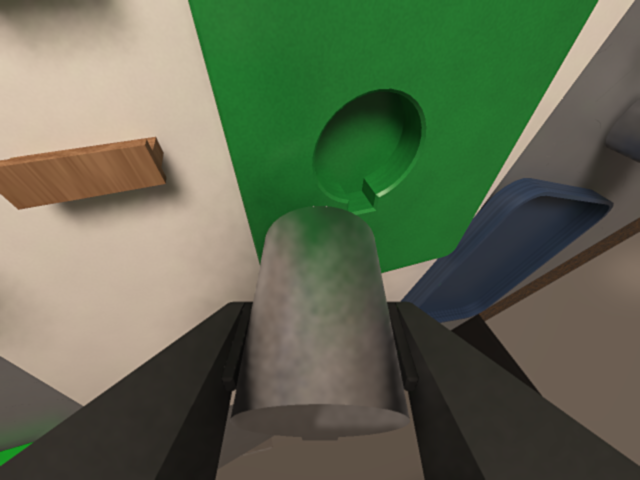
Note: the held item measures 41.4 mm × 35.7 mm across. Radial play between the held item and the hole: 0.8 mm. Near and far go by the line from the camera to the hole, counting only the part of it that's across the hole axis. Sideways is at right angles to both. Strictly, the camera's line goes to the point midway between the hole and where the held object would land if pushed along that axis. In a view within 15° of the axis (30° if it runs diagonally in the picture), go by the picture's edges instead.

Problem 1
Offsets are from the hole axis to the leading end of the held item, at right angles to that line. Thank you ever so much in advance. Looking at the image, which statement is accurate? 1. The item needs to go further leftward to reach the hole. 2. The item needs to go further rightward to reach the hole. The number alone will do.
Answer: 2

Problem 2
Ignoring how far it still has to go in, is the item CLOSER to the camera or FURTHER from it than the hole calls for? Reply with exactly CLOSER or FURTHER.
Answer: FURTHER

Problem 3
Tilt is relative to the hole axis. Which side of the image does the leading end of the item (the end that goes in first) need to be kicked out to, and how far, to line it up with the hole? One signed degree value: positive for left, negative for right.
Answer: 15°

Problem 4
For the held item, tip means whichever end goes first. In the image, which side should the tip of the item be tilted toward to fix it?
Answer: Left

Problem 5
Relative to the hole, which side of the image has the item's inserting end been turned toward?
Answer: Right

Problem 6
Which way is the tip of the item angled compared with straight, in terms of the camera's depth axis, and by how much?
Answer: Away from the camera, 9°
